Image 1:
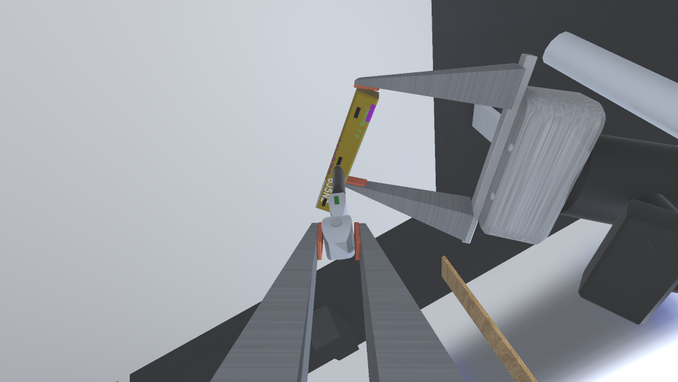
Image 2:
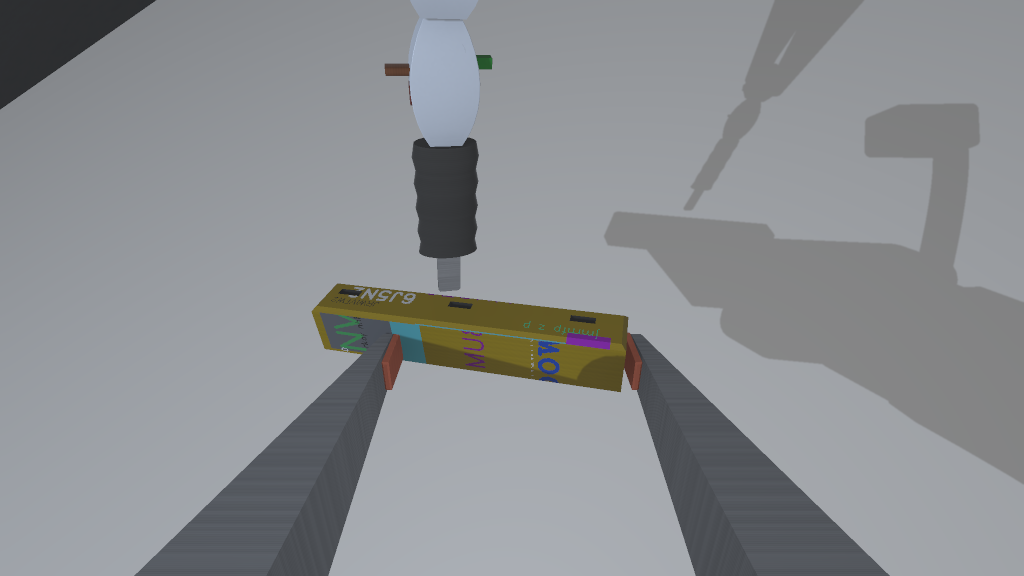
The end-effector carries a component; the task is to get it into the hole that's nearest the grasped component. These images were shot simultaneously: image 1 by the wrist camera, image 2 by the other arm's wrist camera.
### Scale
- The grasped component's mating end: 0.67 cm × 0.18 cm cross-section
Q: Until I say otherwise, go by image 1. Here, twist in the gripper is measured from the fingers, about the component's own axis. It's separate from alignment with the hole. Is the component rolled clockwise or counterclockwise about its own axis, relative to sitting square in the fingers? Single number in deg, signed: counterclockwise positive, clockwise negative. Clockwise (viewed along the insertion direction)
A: +7
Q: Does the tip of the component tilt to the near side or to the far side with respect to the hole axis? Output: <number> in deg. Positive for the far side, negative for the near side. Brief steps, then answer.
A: If it were straight, the component would be seen about 28° from end-on
It's seen about 22° from end-on
Its back end leans 28 - 22 = 6° to the near side, so its tip points to the far side
So: +6
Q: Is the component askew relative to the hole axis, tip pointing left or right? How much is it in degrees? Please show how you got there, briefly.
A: Tip at (338, 168)
50 mm back along its center line: (338, 200)
If it were straight, that would be at (329, 207)
The difference has a component of 7.4 px right
At about 1.72 px/mm, that's 7.4 / 1.72 = 4.3 mm
Its back end leans asin(4.3 / 50) = 5° that way, so its tip points left
So: 5° left
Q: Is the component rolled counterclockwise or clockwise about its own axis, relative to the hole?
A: counterclockwise
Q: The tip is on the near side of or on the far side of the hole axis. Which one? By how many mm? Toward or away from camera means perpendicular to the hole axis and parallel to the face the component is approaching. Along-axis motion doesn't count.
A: 2.6 mm to the far side
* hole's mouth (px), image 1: (339, 161)
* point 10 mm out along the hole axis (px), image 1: (337, 167)
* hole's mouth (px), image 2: (460, 305)
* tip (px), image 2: (449, 289)
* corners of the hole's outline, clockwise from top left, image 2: (450, 301), (473, 303), (470, 309), (447, 306)
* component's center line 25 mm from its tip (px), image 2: (447, 220)
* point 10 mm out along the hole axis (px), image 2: (457, 278)
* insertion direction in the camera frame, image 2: [0.04, 0.82, 0.57]
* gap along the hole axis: 6.6 mm
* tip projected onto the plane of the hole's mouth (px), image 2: (451, 306)
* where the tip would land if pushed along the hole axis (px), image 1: (339, 164)
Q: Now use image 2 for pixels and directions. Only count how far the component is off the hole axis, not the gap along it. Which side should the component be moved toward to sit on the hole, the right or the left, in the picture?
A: right
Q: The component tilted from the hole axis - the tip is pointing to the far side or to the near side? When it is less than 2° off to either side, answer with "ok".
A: far side
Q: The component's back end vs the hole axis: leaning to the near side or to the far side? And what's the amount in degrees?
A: 7° to the near side
